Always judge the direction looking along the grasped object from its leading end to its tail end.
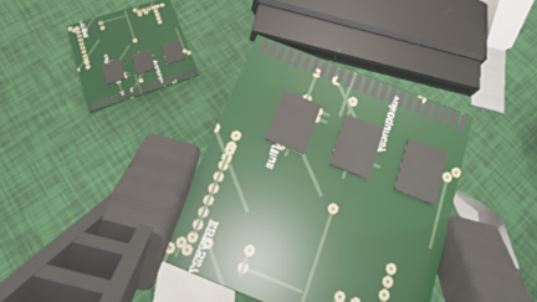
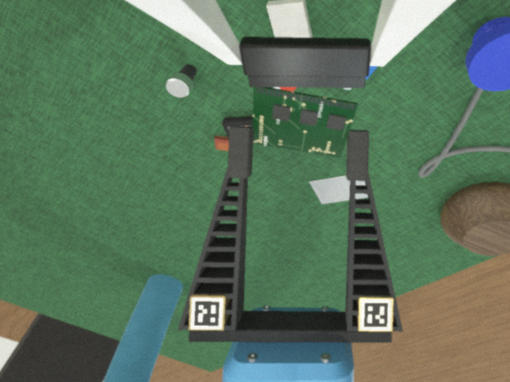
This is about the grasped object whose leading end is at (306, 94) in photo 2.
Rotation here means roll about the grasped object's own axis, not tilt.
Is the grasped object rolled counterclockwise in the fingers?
No
